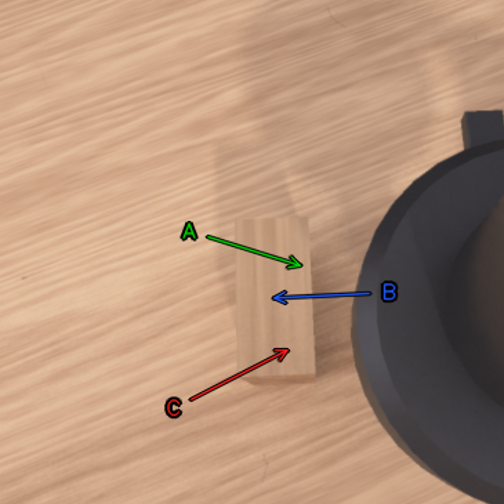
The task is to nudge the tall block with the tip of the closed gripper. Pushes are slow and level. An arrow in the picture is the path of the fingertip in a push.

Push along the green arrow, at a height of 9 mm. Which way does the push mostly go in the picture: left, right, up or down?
right

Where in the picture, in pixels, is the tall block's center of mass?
(279, 309)

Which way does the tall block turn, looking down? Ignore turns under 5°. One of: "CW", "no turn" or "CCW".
CW
